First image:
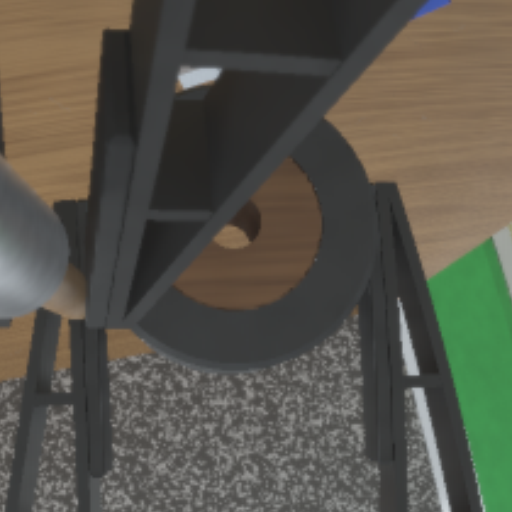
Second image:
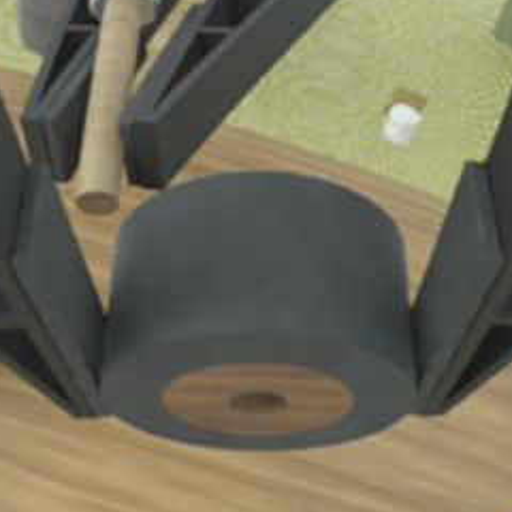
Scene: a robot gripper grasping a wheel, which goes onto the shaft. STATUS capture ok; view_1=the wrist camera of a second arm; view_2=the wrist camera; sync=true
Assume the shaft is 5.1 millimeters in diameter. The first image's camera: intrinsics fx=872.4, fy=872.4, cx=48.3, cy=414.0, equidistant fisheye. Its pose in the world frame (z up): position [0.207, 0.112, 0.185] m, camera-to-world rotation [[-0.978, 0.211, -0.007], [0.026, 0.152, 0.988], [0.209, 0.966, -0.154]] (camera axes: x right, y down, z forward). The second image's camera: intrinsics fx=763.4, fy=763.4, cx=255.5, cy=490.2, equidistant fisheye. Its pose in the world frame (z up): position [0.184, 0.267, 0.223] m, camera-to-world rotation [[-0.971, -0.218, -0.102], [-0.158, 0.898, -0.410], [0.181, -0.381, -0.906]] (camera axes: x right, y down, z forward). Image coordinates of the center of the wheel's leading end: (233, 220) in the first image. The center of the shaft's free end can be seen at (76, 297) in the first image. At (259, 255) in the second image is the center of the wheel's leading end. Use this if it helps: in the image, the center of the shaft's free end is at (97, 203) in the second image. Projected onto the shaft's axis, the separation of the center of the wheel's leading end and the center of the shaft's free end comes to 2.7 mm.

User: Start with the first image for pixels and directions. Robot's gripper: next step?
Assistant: Shift the wheel 17.9 mm left and 9.1 mm toward the bottom of the picture. Then push it straight on.
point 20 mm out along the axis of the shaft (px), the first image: (98, 310)
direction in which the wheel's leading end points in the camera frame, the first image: [-0.16, 0.02, -0.99]
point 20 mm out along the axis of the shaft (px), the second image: (82, 363)
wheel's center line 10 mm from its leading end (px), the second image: (258, 328)
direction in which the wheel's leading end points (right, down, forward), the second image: [0.01, -0.97, 0.26]
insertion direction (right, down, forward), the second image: [-0.01, -0.97, 0.24]
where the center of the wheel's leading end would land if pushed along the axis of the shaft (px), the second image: (259, 236)
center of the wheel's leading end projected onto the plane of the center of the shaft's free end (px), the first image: (233, 216)
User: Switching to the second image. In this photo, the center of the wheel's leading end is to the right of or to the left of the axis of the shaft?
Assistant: right
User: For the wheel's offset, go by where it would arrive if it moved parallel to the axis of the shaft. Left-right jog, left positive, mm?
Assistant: 19.2 mm
